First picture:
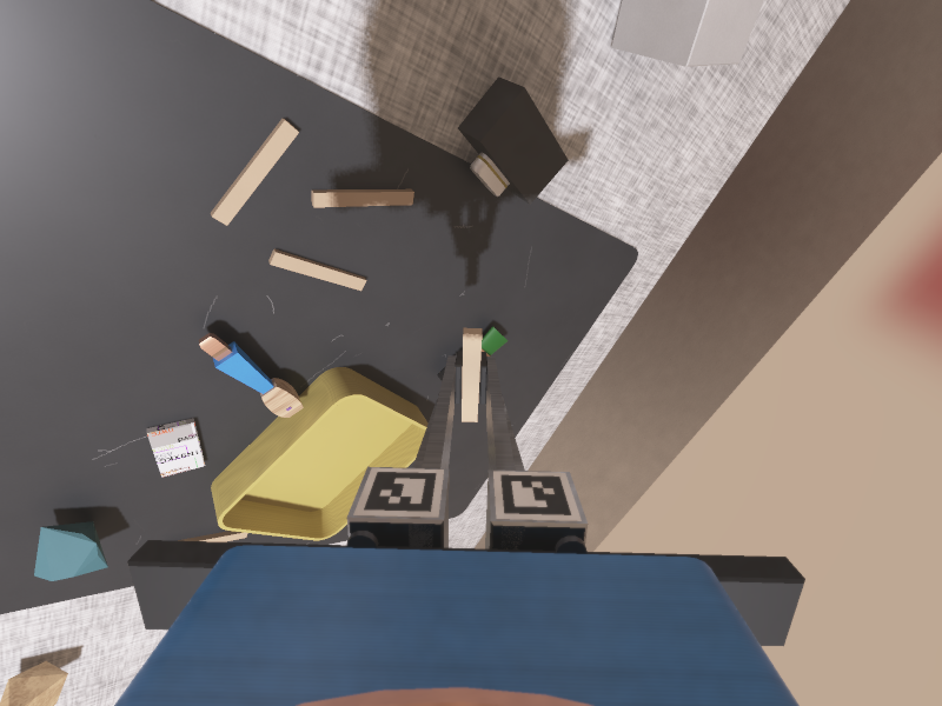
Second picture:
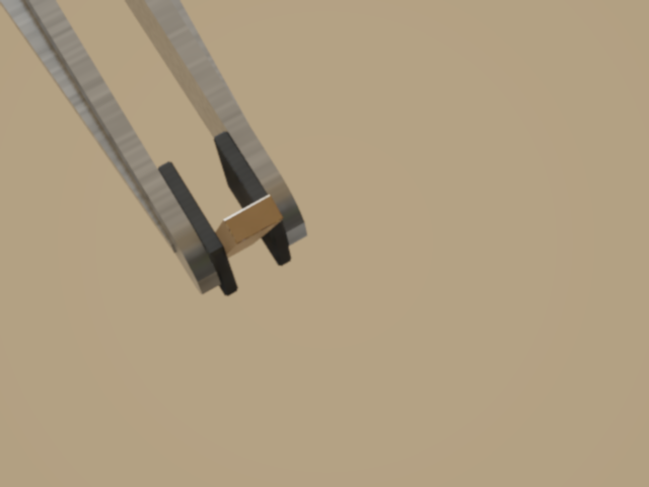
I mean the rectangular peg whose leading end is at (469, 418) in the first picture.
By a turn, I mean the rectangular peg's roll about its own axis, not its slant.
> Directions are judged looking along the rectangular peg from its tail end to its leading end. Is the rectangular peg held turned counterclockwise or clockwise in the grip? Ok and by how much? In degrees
0.0°
